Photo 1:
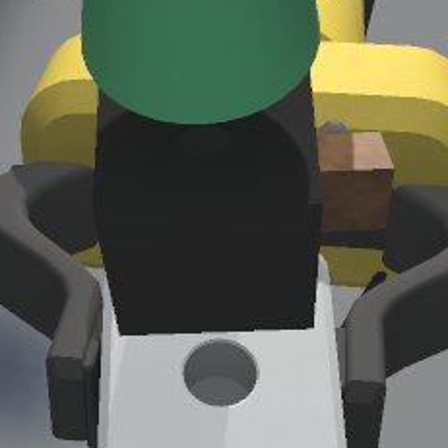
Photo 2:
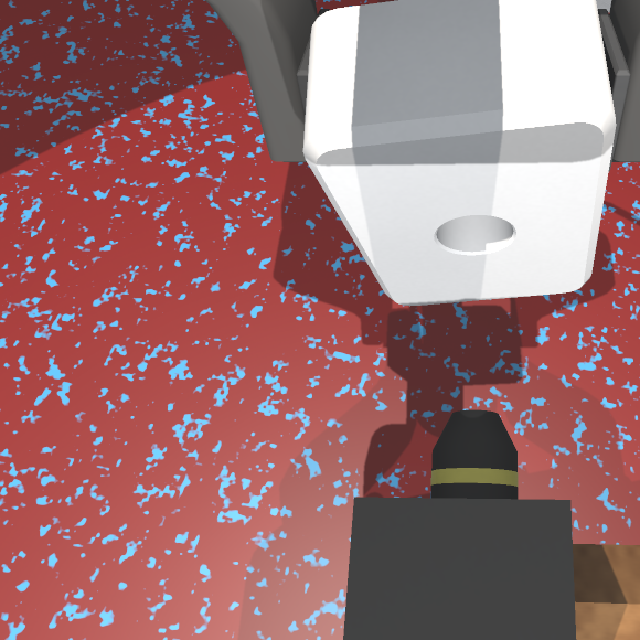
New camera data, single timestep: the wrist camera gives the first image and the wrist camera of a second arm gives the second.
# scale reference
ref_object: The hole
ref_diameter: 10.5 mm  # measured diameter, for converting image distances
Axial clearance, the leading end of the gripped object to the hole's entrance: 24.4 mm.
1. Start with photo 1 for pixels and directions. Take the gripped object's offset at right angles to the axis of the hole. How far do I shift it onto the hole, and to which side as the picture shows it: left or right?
1.2 mm to the right
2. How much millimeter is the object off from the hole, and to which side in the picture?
1.2 mm to the left
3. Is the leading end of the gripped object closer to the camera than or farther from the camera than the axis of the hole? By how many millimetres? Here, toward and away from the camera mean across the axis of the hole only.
closer, 0.8 mm
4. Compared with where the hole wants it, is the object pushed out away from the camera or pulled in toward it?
Pulled in
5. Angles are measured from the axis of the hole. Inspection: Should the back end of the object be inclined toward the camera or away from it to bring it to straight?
The back end should be inclined 2° away from the camera.
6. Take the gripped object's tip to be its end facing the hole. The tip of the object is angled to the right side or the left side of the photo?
It is angled to the right side.
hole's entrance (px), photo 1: (220, 372)
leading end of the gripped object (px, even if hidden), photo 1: (216, 282)
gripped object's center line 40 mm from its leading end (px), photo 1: (201, 56)
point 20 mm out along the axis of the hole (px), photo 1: (225, 296)
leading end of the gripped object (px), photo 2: (475, 414)
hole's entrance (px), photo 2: (475, 236)
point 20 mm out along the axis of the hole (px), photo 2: (483, 377)
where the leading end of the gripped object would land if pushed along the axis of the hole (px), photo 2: (466, 239)
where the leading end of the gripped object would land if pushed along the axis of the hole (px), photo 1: (211, 377)
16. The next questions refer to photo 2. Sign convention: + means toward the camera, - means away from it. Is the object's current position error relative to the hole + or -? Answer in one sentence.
The error is -.
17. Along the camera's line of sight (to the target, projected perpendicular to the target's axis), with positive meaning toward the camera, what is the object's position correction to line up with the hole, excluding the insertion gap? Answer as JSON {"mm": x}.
{"mm": 0.8}
